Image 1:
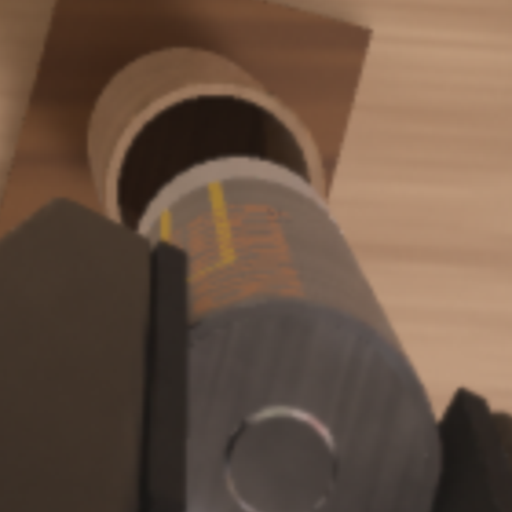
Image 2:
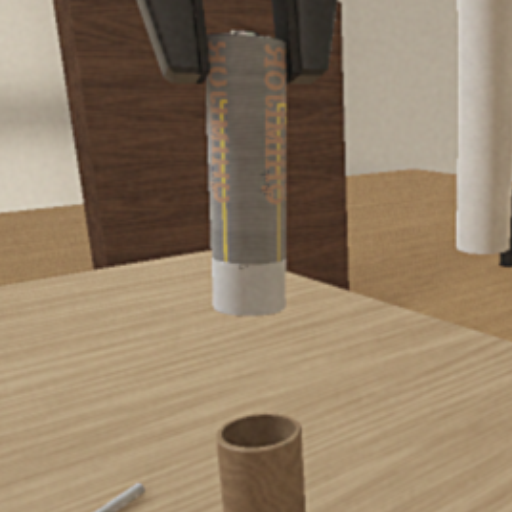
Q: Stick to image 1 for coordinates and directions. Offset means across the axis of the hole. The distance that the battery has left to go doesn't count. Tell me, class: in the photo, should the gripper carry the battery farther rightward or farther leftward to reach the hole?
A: It should carry it farther rightward.
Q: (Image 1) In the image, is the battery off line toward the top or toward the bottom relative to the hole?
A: Toward the bottom
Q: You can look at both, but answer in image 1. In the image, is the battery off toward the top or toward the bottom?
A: Bottom
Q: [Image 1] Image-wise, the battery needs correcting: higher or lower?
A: Higher
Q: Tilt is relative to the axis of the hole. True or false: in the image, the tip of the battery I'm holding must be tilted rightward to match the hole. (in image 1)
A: False
